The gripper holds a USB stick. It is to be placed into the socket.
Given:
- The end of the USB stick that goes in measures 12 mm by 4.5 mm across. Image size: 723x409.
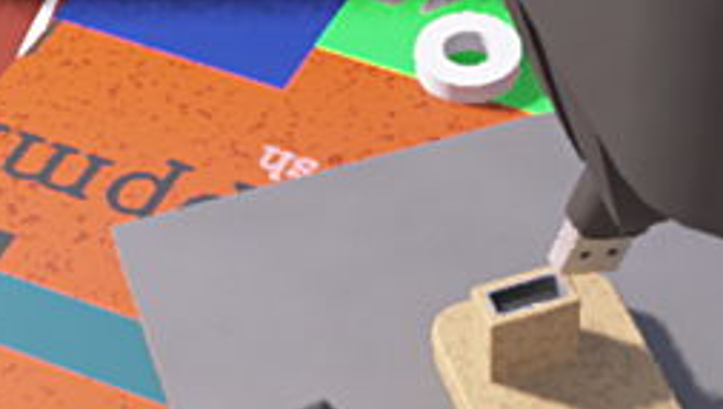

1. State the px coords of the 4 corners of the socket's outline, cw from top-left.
[487, 293], [555, 273], [566, 294], [497, 314]
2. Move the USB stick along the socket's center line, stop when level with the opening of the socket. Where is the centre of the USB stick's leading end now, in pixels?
[581, 278]
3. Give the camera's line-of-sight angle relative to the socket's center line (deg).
40.1 degrees
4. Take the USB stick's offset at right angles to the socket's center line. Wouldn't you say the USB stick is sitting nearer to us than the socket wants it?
No
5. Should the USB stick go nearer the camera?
Yes
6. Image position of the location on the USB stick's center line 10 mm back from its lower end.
[602, 226]
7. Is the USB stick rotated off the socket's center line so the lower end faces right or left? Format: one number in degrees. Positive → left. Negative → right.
16.6
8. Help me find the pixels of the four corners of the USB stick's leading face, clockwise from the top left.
[547, 257], [607, 251], [617, 271], [556, 277]
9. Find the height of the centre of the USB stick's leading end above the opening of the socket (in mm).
3.7 mm
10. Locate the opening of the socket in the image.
[526, 294]
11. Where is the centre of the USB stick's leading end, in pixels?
[582, 264]
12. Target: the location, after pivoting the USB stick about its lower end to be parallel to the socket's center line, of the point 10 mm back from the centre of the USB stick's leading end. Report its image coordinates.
[585, 225]
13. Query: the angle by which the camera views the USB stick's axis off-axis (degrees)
45.4 degrees
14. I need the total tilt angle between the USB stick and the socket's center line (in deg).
16.6 degrees
